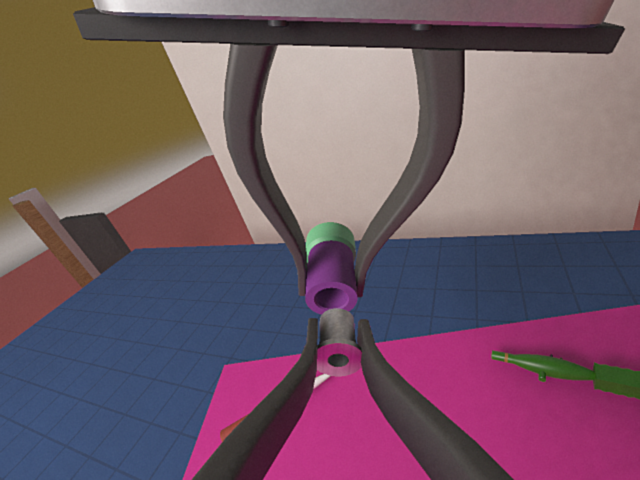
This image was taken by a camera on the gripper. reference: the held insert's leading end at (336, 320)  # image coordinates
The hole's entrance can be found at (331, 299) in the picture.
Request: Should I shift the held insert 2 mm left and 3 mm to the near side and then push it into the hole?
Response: Not yet. That move goes the wrong way. Swing the held insert's rear end 7 degrees to the far side, pivoting on its leading end. Move the held insert 2 mm left and 3 mm to the far side. Then push it straight in.
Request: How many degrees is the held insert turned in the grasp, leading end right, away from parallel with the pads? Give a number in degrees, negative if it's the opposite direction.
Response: 0
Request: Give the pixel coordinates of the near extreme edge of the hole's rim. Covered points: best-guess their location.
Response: (331, 288)
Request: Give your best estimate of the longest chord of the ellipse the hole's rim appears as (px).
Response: 32 px
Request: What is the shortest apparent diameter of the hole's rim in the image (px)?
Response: 21 px
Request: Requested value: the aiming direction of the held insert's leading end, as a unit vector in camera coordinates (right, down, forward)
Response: [0.02, -0.54, 0.84]
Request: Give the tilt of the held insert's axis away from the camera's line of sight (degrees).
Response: 47 degrees
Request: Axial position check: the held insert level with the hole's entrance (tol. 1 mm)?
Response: no
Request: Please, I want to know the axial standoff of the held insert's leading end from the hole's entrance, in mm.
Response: 13 mm
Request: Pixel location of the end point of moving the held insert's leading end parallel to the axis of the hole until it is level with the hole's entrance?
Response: (336, 295)
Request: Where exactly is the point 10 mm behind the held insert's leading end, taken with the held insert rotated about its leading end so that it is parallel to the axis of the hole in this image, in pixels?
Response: (337, 342)
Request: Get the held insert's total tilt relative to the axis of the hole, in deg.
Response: 7 degrees
